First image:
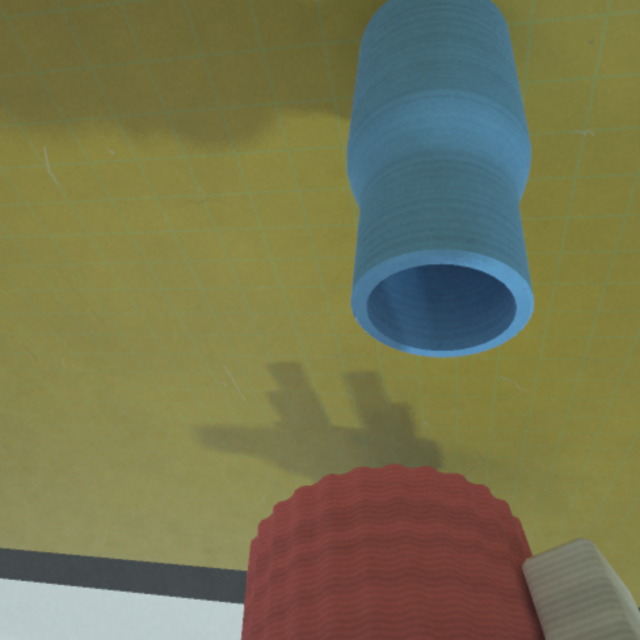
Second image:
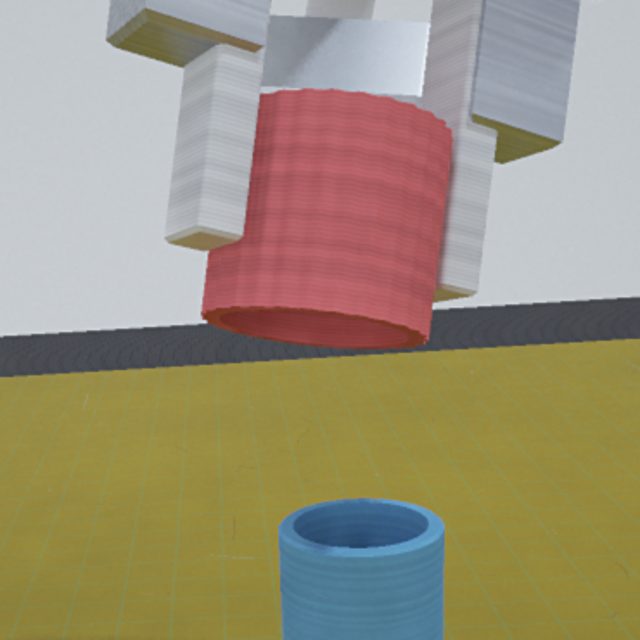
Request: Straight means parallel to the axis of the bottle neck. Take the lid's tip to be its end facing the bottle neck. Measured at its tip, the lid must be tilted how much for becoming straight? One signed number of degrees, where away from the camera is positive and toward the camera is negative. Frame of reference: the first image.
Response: -20°
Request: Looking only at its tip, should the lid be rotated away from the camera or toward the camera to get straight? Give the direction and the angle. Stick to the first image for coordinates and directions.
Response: Toward the camera, 20°
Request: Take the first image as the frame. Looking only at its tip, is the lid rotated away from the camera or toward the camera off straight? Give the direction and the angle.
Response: Away from the camera, 20°
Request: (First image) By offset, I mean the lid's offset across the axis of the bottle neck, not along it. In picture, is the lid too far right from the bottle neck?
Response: No
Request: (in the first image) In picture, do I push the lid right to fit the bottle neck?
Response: Yes
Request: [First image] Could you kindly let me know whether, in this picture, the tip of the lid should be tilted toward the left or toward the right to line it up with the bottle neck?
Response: The tip should be tilted toward the right.
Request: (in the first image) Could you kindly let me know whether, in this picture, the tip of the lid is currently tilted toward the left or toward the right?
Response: The tip is tilted toward the left.
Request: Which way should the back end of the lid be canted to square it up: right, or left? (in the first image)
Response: It should be canted left.
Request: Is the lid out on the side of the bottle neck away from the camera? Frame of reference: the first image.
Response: Yes
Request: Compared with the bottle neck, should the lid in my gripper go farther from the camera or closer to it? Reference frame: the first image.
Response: It should go closer to the camera.
